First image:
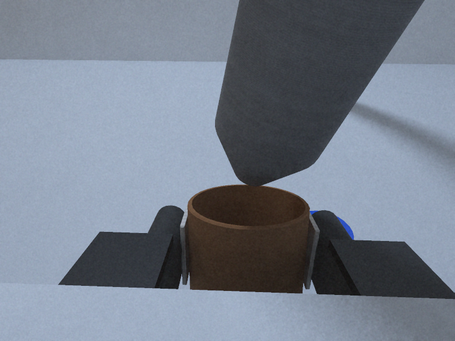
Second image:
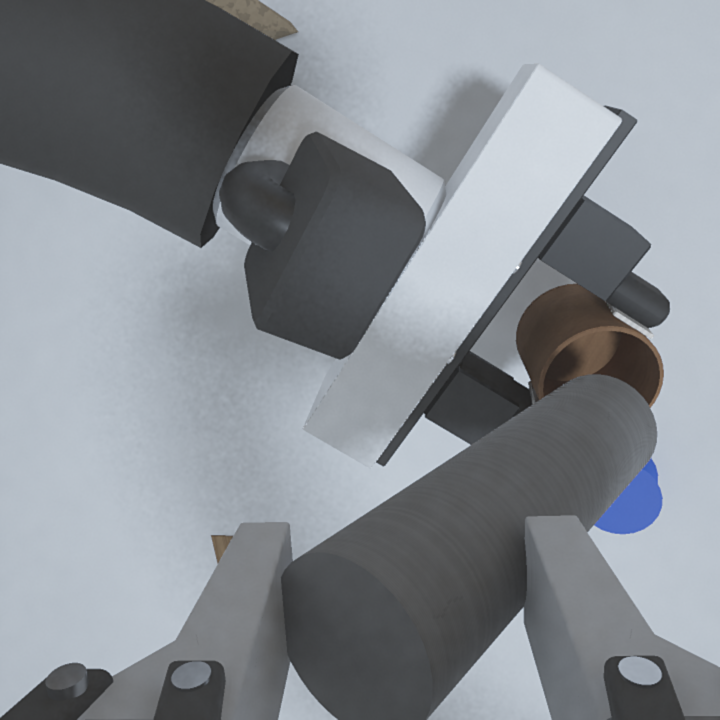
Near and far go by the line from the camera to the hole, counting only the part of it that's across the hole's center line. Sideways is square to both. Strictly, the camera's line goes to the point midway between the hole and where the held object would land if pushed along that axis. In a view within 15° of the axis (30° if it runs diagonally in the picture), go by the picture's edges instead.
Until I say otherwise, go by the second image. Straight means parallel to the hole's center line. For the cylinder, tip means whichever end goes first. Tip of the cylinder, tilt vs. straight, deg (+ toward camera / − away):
-30°
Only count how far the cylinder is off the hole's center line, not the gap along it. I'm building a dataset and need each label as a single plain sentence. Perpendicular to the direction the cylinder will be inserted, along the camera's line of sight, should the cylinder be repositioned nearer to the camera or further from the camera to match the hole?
It should be repositioned nearer to the camera.
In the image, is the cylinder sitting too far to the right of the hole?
Yes
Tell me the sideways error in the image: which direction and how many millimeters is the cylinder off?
Right, 0.7 mm
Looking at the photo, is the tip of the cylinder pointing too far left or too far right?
It's pointing too far right.
